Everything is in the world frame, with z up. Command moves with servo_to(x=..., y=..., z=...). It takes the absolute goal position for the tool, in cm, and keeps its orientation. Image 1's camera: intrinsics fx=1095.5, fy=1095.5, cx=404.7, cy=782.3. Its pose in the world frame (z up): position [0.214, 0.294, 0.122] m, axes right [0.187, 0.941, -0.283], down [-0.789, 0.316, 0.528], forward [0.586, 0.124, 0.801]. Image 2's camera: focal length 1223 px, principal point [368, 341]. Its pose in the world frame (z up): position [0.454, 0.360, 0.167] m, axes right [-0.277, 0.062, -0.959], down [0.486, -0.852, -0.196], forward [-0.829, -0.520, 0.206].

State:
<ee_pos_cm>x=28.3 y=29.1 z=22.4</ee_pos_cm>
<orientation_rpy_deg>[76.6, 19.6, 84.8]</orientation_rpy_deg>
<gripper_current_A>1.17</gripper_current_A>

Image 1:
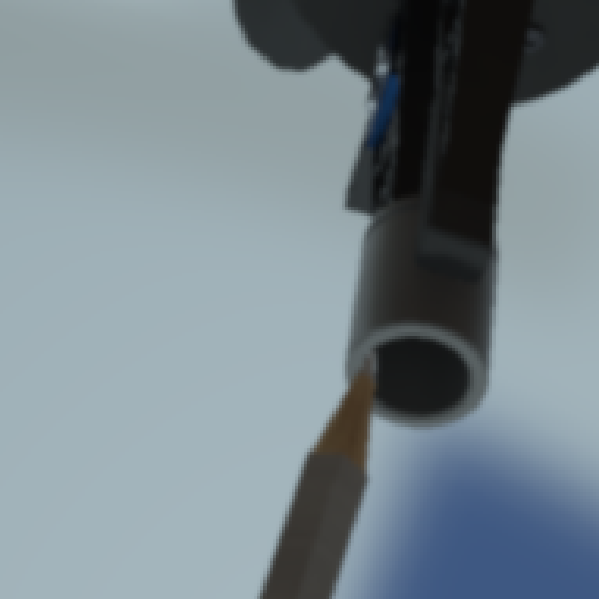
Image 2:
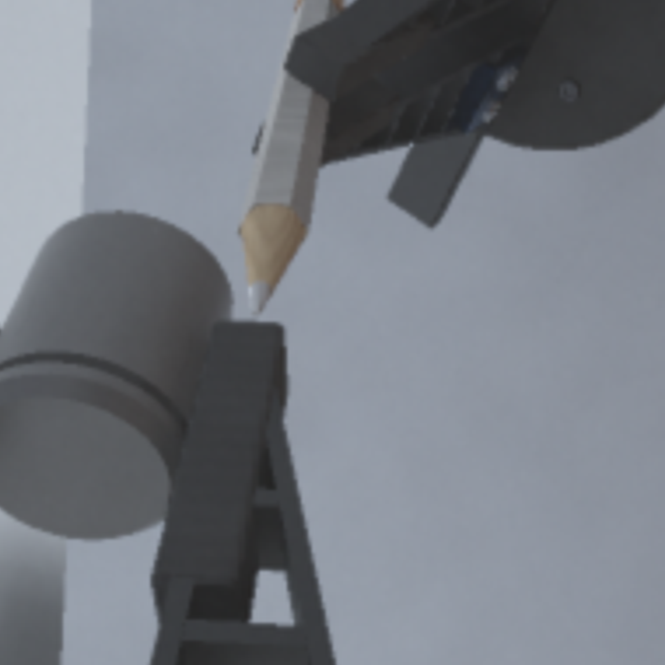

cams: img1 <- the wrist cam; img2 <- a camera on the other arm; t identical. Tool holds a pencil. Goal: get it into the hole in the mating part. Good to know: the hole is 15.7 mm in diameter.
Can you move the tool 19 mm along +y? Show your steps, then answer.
Now at x=28.3 y=29.1 z=22.4
Move by x=0.0 y=1.9 z=0.0
x: 28.3 + 0.0 = 28.3
y: 29.1 + 1.9 = 31.0
z: 22.4 + 0.0 = 22.4
So: servo_to(x=28.3, y=31.0, z=22.4)
